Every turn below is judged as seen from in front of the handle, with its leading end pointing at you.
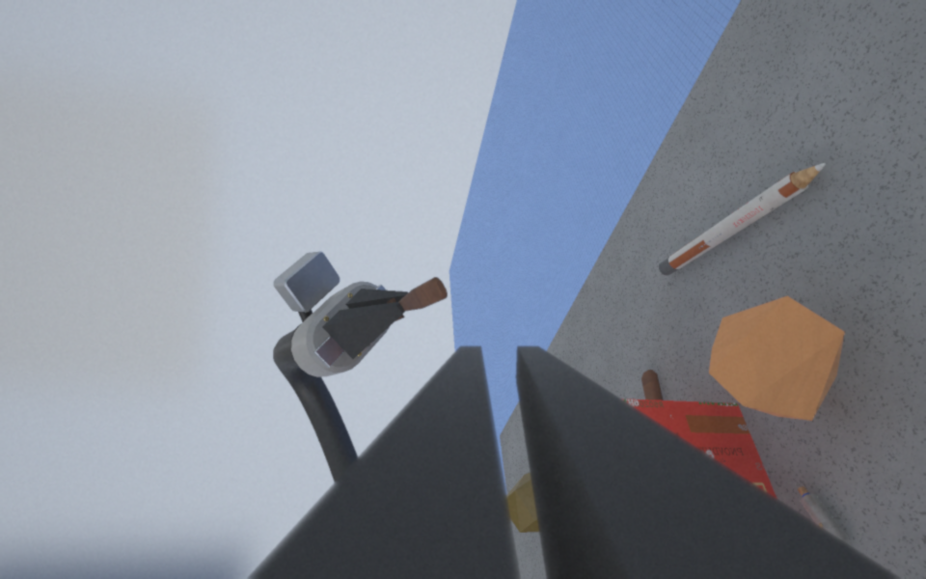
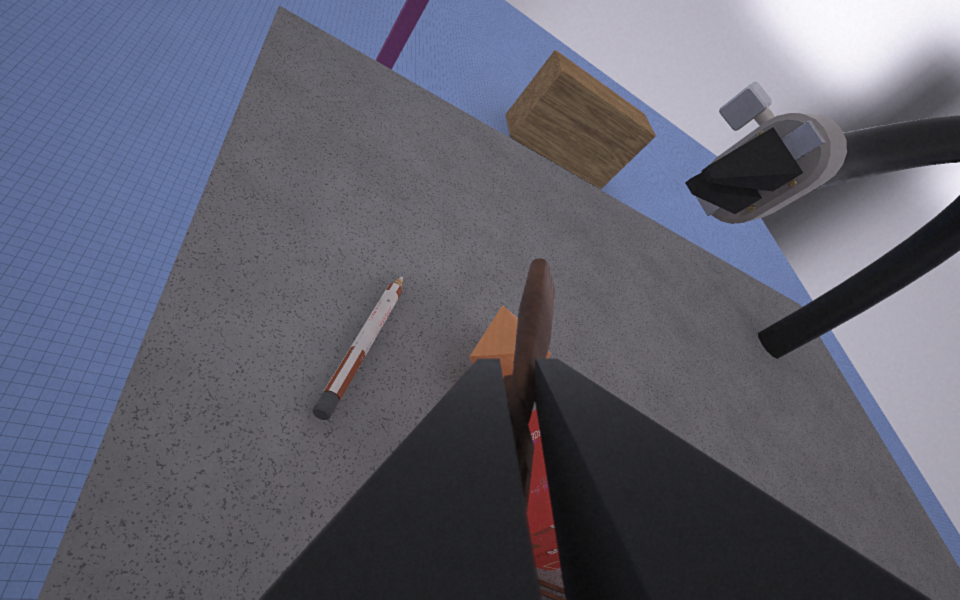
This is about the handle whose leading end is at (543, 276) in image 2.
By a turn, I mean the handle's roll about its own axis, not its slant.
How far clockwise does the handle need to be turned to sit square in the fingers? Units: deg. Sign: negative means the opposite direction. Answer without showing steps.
-16
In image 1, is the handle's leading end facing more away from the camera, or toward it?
Toward
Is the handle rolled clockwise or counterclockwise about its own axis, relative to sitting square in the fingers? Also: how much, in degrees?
Clockwise, 16 degrees
